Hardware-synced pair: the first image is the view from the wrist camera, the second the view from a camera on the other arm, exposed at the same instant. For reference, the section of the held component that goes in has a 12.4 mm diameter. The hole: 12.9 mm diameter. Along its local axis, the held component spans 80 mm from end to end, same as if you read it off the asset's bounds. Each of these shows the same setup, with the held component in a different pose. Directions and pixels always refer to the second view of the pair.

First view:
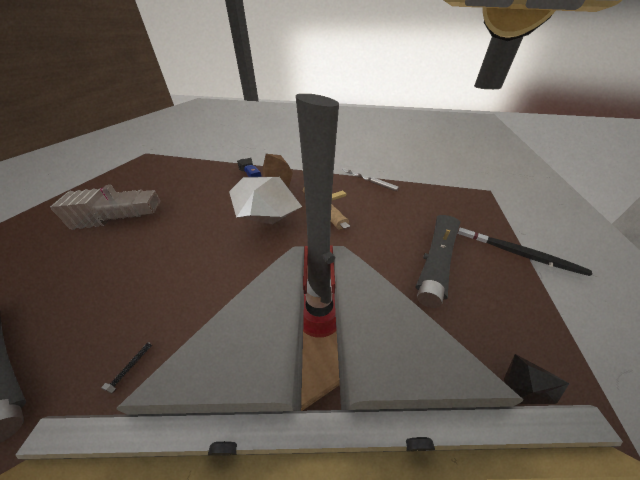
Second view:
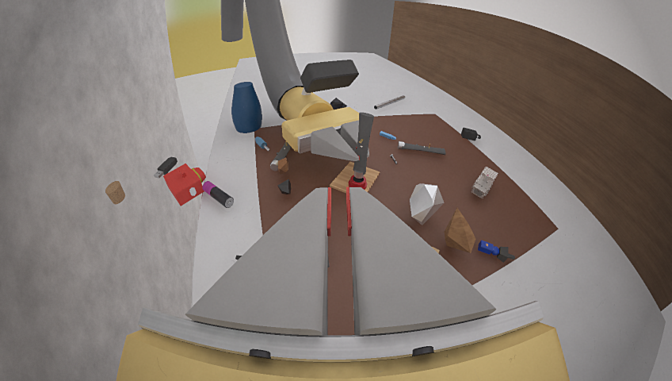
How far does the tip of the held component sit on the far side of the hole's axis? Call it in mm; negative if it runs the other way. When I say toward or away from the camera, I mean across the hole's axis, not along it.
0.0

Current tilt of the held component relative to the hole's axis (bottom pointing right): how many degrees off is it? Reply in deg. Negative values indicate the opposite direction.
0

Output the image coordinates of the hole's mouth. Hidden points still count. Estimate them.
(358, 179)

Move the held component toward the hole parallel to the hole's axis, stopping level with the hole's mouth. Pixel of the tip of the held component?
(358, 179)

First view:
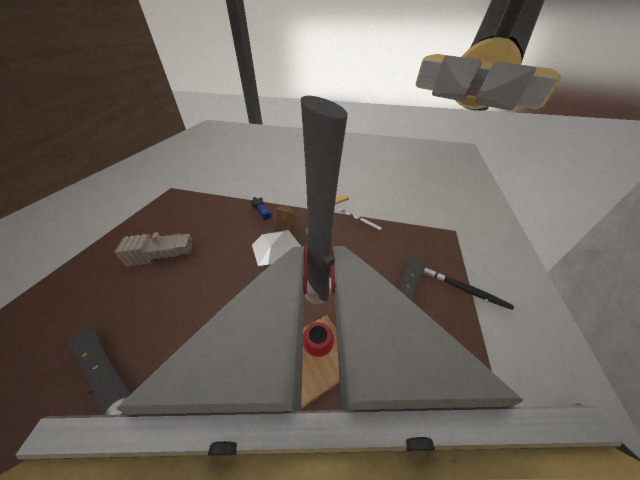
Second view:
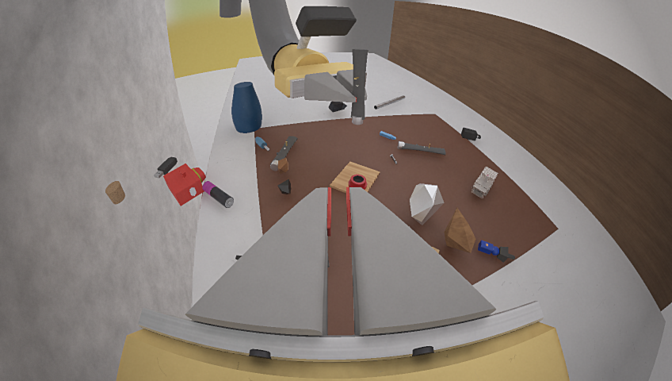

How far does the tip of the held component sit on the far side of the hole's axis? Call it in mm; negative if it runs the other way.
10.1

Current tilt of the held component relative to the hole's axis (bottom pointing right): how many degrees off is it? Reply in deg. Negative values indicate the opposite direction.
4

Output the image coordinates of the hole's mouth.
(358, 179)

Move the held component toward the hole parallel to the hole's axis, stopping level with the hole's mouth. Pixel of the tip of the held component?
(352, 173)

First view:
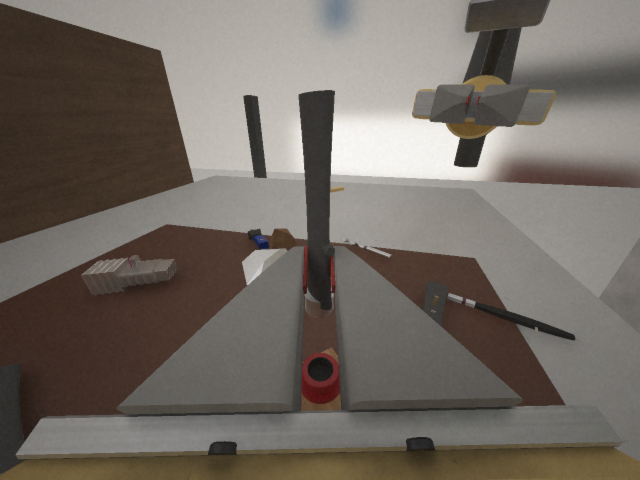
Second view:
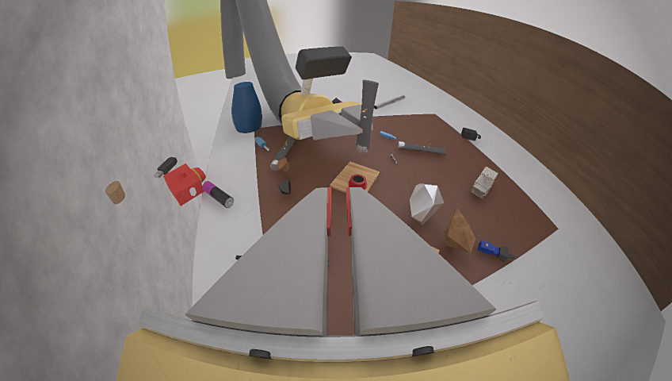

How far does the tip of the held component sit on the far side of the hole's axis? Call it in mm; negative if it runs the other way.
0.0

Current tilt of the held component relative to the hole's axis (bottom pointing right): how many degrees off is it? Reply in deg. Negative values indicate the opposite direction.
0

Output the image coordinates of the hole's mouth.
(358, 179)

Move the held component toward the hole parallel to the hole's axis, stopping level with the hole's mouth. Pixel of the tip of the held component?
(358, 179)

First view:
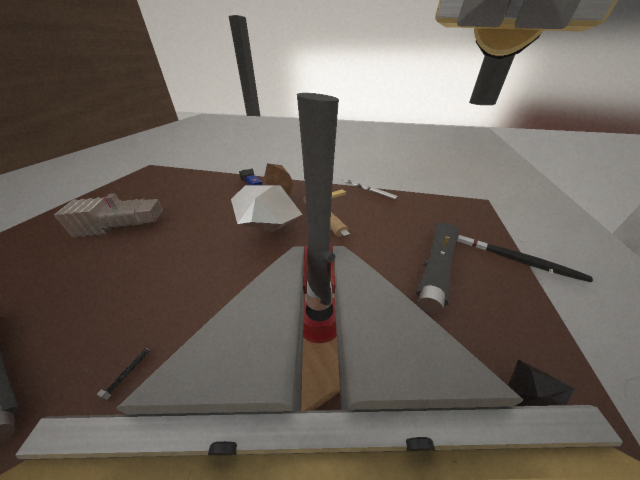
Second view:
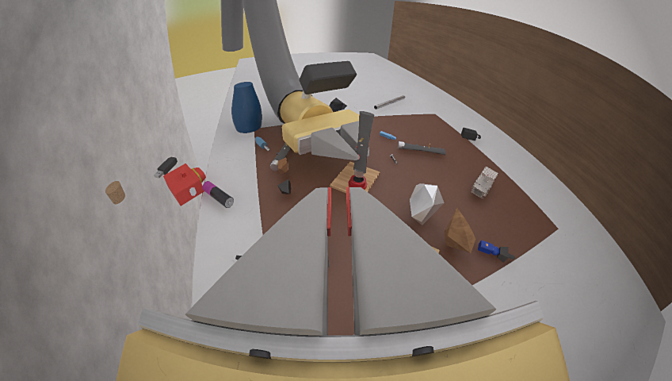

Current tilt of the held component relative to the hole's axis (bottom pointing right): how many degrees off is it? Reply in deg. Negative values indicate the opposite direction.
0

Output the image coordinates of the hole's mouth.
(358, 179)

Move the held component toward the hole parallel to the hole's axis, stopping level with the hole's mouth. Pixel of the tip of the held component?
(358, 179)

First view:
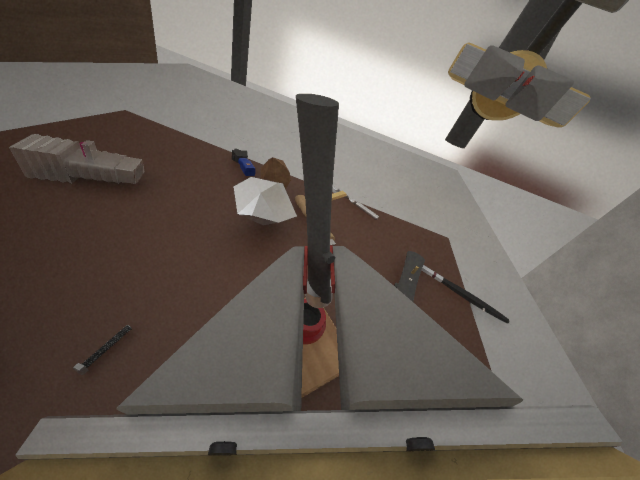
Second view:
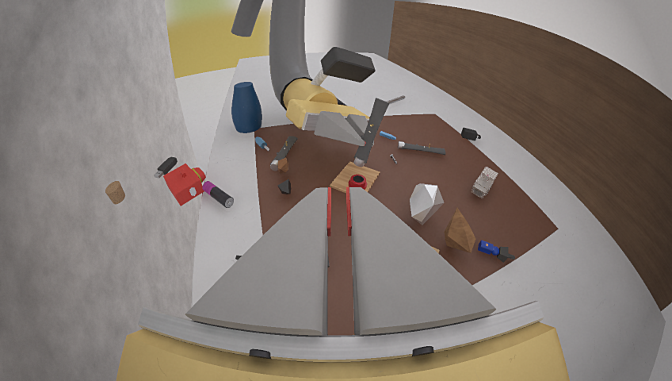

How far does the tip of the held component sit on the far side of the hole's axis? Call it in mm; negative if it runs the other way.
2.4

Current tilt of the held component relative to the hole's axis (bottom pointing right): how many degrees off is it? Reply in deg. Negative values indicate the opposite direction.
-12

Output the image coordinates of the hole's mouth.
(358, 179)

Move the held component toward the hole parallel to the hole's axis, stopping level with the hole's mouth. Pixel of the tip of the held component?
(356, 177)
